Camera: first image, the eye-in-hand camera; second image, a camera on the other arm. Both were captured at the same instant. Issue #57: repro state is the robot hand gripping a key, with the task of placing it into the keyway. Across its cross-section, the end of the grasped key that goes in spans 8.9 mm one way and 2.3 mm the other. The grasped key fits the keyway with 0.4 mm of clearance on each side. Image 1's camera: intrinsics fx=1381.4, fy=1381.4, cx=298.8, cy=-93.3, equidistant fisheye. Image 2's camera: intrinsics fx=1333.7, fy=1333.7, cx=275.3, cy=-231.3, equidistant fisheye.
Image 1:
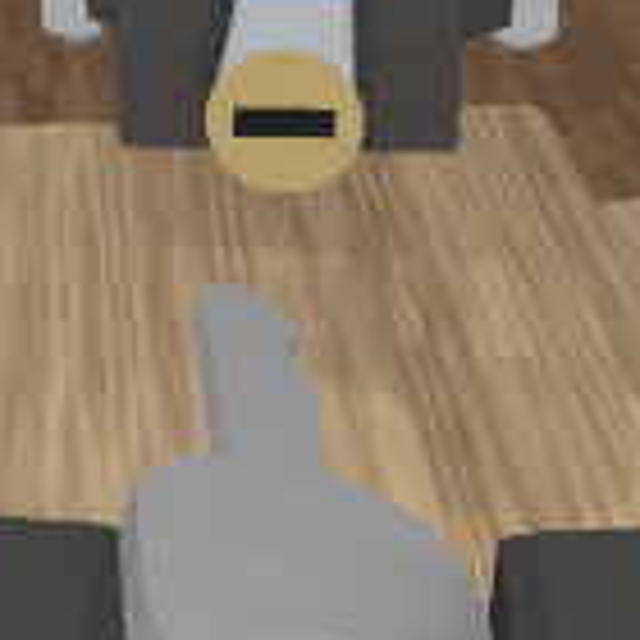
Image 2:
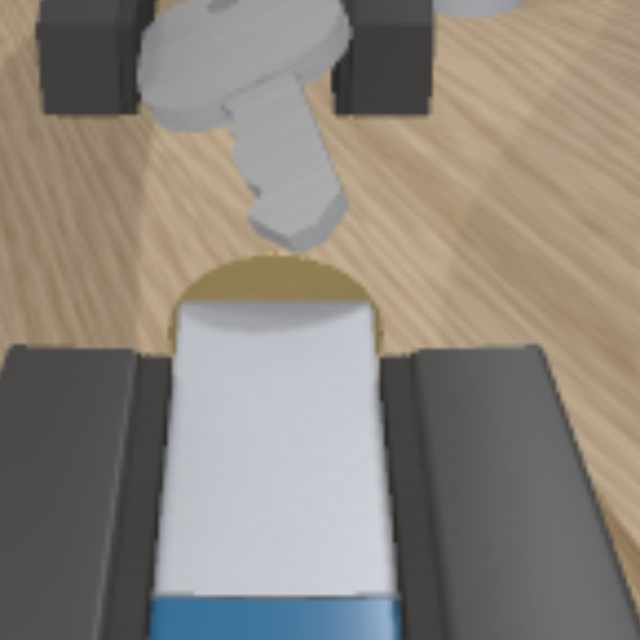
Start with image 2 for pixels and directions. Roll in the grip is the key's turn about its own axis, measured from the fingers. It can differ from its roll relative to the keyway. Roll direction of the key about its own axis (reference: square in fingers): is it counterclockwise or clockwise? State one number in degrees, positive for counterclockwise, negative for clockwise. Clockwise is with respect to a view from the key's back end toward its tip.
-24
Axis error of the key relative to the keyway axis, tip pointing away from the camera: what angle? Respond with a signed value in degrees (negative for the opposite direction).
0
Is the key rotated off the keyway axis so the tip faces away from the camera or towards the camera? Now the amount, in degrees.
0°
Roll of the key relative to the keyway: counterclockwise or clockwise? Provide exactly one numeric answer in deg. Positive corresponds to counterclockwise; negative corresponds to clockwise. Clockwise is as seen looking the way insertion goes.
-24
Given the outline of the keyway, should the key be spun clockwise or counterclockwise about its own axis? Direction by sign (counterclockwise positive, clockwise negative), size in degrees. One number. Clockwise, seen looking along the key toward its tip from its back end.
24
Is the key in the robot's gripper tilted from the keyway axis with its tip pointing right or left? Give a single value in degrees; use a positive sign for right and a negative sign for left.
10
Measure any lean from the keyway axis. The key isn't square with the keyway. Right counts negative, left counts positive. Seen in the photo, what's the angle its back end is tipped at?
10°
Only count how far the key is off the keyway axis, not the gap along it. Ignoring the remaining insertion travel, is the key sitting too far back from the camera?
Yes.
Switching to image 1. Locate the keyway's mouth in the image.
(284, 122)
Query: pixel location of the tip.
(242, 298)
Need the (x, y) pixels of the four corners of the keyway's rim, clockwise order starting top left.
(233, 106), (336, 108), (335, 138), (233, 136)
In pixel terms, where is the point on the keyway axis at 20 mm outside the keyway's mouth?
(274, 226)
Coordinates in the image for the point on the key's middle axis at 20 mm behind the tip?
(275, 446)
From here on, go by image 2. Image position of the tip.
(306, 239)
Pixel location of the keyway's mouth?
(275, 337)
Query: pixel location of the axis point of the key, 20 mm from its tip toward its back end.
(265, 119)
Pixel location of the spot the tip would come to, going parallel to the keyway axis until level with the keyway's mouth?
(312, 404)
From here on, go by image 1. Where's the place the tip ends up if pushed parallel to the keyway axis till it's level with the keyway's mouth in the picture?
(257, 184)
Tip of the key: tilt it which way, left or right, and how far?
10° to the right
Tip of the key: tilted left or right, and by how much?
Left by 10°
